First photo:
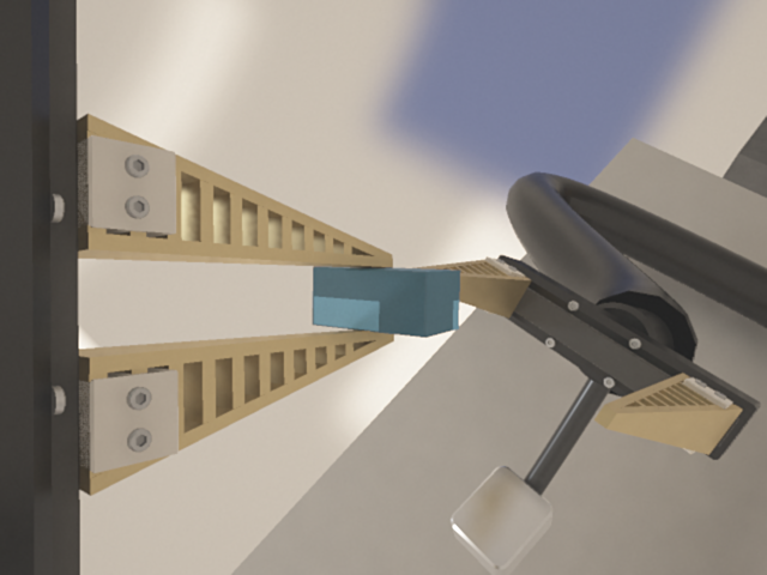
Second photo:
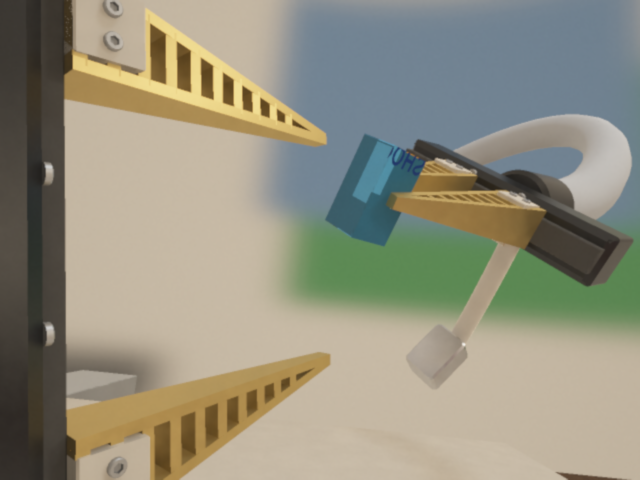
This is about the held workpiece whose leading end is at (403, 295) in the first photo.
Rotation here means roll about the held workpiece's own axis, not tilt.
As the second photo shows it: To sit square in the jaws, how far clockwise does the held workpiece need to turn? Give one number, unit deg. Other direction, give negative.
5
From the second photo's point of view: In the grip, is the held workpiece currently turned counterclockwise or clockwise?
Counterclockwise
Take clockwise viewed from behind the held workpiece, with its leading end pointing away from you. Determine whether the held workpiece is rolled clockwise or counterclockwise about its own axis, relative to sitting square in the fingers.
Clockwise
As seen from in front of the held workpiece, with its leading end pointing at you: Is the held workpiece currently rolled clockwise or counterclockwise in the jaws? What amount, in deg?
Counterclockwise, 5°
